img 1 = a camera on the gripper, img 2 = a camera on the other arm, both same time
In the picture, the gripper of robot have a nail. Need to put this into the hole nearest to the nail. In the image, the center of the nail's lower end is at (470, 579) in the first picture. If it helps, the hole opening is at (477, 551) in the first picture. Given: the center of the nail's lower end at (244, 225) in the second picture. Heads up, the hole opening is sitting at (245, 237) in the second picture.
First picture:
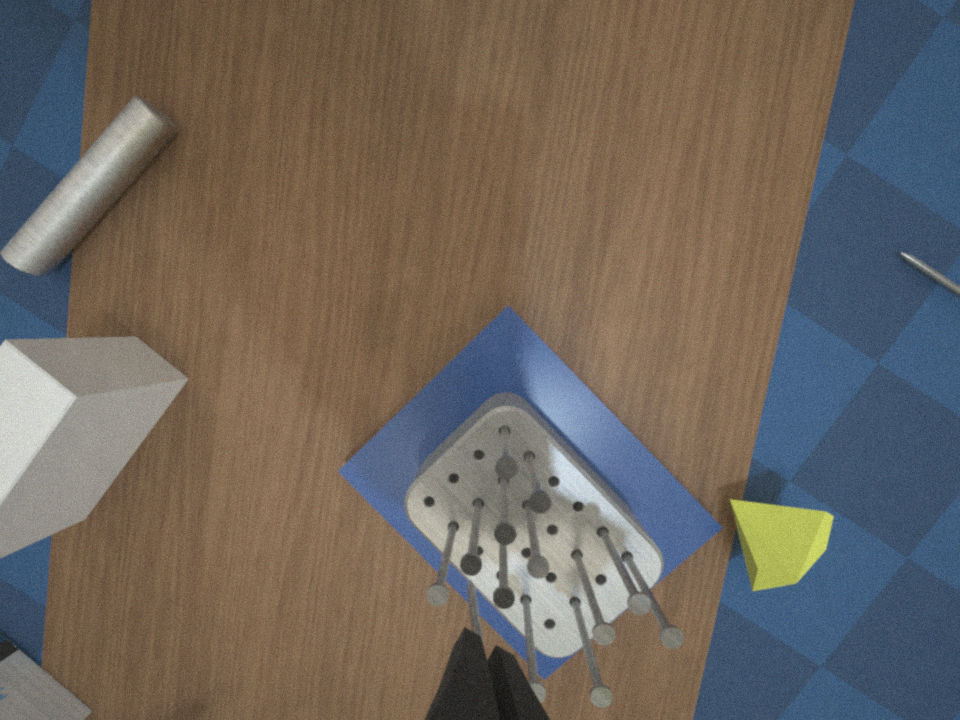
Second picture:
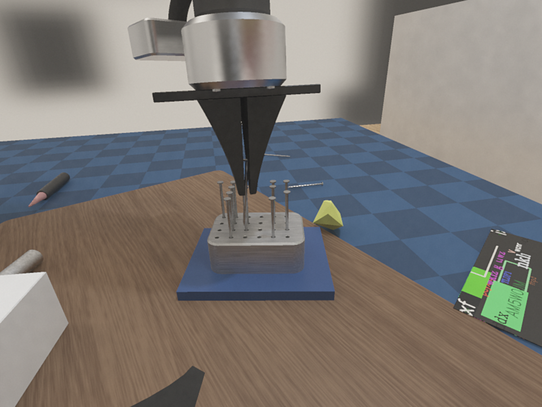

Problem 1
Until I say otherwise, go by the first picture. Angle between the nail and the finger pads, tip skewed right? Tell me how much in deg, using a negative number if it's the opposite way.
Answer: -7
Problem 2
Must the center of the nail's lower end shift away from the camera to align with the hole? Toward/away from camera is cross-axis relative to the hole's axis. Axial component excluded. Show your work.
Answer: The first picture: tip at (470, 579), hole at (477, 551)
The second picture: tip at (244, 225), hole at (245, 237)
Let g be the gap along the axis, d the offset away from the first picture's camera, and s the offset to the right in the first picture
s ≈ -1.4 mm
In the first picture it looks 8.1 mm out along the axis: 0.5 g + 0.87 d + 0.01 s = 8.1
In the second picture it looks 8.9 mm out along the axis: 0.85 g - 0.45 d + 0.28 s = 8.9
Solving: g = 12.2 mm, d = 2.3 mm
=> no
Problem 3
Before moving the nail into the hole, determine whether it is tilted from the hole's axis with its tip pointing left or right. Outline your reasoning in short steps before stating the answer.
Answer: Tip at (470, 579)
20 mm back along its center line: (476, 626)
If it were straight, that would be at (464, 628)
The difference has a component of 11.4 px right
At about 3.91 px/mm, that's 11.4 / 3.91 = 2.9 mm
Its back end leans asin(2.9 / 20) = 8° that way, so its tip points left
=> left
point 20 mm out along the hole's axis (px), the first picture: (473, 589)
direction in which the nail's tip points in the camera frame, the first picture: [-0.10, -0.06, 0.99]
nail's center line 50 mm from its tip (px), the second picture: (246, 163)
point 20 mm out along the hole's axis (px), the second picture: (243, 215)
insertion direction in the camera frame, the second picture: [0.03, 0.90, 0.44]
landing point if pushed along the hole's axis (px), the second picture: (245, 238)
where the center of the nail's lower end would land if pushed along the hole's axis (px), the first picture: (472, 557)
